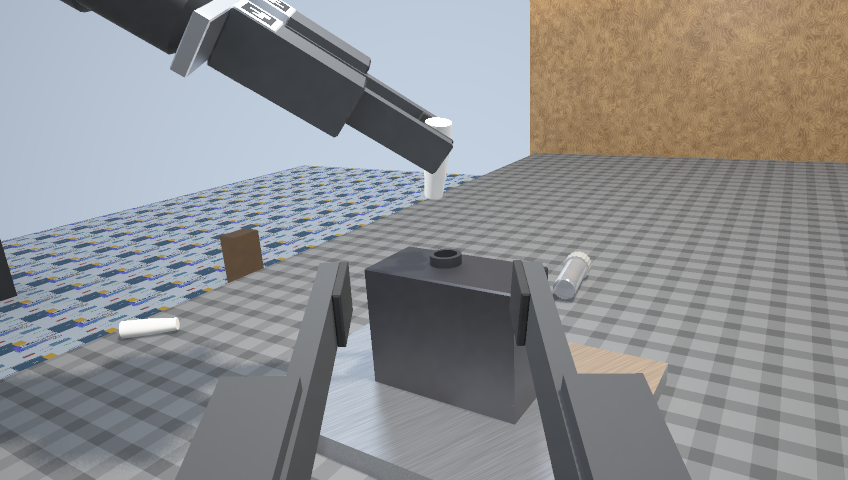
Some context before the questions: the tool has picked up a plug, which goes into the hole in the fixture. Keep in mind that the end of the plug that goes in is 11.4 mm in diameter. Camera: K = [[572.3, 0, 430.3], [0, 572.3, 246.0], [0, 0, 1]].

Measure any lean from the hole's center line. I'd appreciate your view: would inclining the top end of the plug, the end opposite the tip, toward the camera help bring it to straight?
No

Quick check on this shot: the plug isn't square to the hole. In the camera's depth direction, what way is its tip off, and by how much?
Away from the camera, 13.7°

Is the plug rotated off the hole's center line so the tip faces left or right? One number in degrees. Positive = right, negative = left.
-6.5

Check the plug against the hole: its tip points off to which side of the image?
Left

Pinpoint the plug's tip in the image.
(433, 195)

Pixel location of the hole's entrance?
(445, 253)

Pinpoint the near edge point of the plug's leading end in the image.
(433, 199)

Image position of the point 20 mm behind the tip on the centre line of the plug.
(436, 156)

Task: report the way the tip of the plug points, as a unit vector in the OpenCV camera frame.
[-0.06, 0.85, 0.52]

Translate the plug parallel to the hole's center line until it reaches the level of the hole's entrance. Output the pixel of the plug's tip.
(436, 253)
